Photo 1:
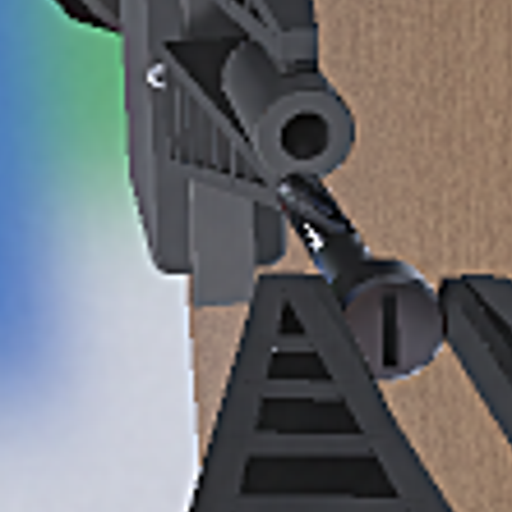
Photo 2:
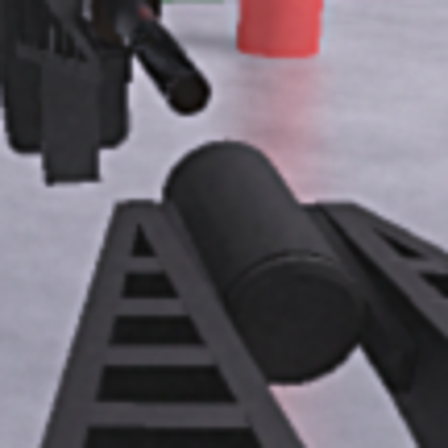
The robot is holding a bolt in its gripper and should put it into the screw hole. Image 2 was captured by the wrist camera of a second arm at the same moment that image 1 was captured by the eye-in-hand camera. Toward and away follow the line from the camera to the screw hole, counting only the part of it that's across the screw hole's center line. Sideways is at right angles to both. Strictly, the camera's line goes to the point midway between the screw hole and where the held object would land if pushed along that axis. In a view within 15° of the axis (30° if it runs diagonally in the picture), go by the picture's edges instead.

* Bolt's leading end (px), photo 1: [300, 192]
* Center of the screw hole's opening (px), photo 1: [305, 136]
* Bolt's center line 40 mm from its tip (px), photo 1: [377, 312]
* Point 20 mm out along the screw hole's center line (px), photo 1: [336, 185]
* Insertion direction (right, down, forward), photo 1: [0.00, -0.39, 0.92]
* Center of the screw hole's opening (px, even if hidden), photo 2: [219, 194]
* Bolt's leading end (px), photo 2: [189, 95]
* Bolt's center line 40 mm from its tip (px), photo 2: [125, 8]
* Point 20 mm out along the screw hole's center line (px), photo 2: [184, 130]
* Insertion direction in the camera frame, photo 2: [0.02, 0.39, -0.92]
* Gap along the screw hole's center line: 20.5 mm
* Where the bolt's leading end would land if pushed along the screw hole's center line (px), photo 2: [227, 156]
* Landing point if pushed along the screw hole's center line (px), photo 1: [271, 141]
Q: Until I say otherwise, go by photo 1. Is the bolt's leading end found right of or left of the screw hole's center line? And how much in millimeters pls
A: Left, 4.2 mm
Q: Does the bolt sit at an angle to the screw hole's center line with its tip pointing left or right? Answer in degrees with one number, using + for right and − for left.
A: -1
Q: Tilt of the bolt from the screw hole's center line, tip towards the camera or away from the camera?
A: Away
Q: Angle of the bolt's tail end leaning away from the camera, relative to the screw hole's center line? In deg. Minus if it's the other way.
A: -2
